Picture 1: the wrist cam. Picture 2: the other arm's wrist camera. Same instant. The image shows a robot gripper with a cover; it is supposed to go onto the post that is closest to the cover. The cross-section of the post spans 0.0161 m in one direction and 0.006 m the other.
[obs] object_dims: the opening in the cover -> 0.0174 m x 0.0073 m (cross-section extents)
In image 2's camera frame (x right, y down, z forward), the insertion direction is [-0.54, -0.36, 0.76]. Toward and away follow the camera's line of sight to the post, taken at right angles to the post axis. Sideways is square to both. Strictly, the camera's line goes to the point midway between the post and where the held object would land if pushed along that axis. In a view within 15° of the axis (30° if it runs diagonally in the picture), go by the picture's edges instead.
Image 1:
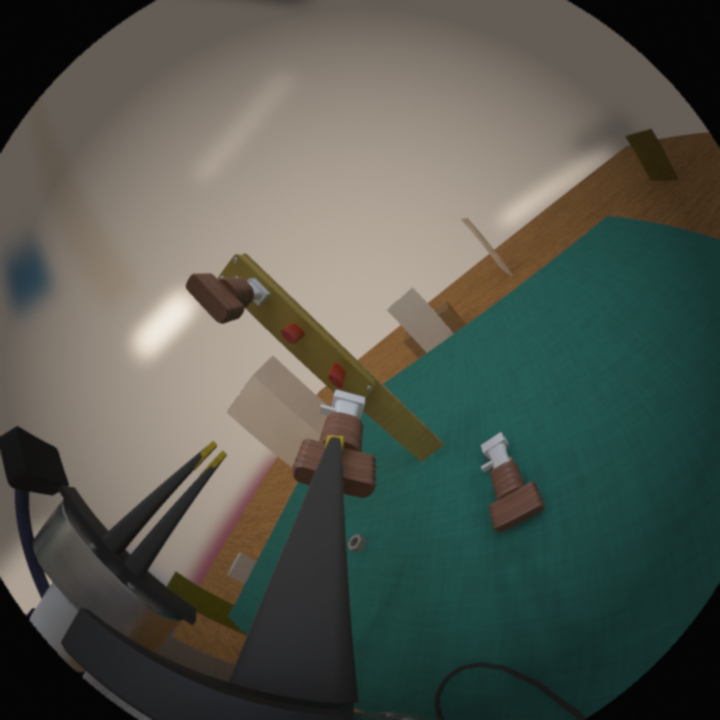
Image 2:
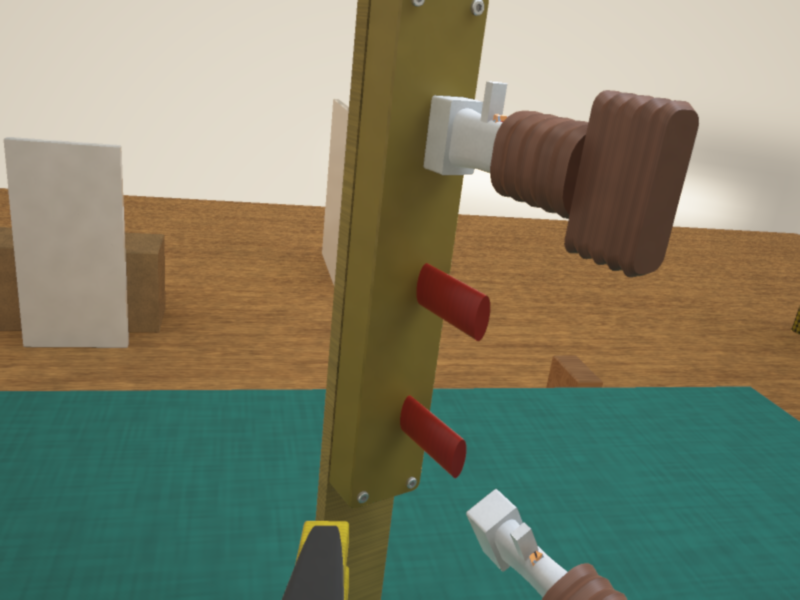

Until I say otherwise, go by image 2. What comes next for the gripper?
Roll the cover 30 deg clockwise, as seen from its rear end. Shift the cover 9 mm toward the top of the picture and 12 mm nearer to the camera. Then guide it straight on.
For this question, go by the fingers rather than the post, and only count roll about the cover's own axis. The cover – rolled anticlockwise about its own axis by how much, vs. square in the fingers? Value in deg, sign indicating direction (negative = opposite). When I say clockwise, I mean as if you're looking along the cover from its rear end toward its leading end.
-15
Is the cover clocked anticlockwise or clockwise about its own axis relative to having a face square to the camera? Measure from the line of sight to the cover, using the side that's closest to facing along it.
clockwise
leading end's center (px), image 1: (348, 400)
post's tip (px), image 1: (335, 381)
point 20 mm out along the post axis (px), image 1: (332, 391)
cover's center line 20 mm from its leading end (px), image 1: (346, 413)
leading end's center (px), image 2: (489, 520)
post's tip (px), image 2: (459, 459)
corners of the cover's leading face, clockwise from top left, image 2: (465, 512), (496, 487), (512, 528), (483, 552)
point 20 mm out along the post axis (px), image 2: (495, 491)
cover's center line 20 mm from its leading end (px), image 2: (527, 559)
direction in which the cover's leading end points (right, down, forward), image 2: [-0.50, -0.37, 0.78]
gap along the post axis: 18 mm
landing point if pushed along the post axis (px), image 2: (458, 491)
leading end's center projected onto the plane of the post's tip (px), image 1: (349, 391)
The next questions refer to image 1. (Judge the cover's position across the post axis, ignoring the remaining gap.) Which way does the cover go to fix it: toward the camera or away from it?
Toward the camera, 6 mm.
